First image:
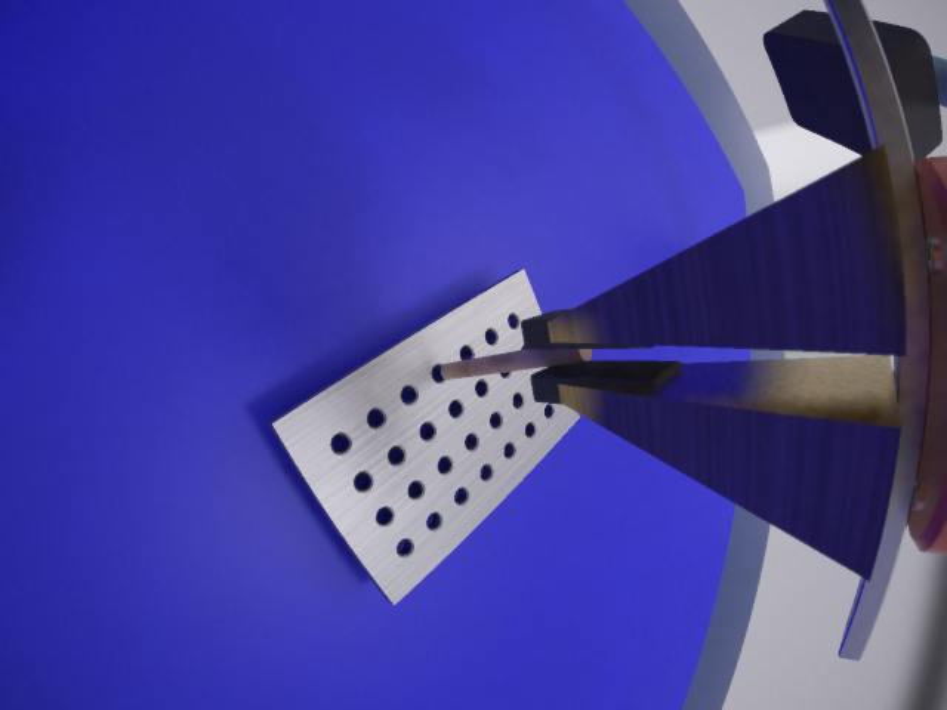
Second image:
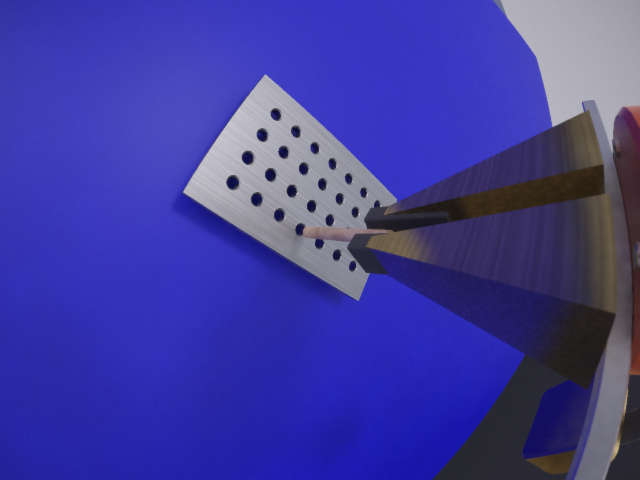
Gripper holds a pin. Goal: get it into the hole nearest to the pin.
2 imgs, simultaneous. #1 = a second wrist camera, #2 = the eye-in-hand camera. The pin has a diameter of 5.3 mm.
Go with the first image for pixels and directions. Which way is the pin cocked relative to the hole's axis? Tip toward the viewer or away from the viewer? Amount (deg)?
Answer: 0°

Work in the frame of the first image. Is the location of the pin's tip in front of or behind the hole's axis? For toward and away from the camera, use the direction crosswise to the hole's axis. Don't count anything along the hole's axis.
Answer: in front

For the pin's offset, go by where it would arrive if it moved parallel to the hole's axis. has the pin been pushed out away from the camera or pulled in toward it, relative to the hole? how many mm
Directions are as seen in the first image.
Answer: pulled in toward the camera, 1.0 mm

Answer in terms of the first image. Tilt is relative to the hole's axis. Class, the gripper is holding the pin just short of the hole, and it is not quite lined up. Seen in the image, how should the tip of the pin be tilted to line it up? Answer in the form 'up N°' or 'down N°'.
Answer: up 4°

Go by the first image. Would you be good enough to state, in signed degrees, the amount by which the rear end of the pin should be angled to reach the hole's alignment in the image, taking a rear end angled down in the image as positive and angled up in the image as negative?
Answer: +4°
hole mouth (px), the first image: [439, 373]
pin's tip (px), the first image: [447, 371]
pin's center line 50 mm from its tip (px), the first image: [579, 350]
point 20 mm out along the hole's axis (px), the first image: [481, 371]
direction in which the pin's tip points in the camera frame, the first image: [-0.66, 0.12, 0.74]
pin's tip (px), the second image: [307, 232]
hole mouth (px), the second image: [301, 230]
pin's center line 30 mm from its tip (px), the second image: [348, 235]
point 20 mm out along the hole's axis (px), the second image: [327, 230]
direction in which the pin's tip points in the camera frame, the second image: [-0.56, -0.05, 0.82]
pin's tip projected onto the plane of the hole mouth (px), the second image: [301, 232]
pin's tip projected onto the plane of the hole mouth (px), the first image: [437, 372]

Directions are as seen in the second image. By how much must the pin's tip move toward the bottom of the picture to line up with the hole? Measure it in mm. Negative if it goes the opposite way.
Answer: -1.2

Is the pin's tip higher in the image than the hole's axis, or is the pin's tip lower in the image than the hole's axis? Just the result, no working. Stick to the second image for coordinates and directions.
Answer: lower
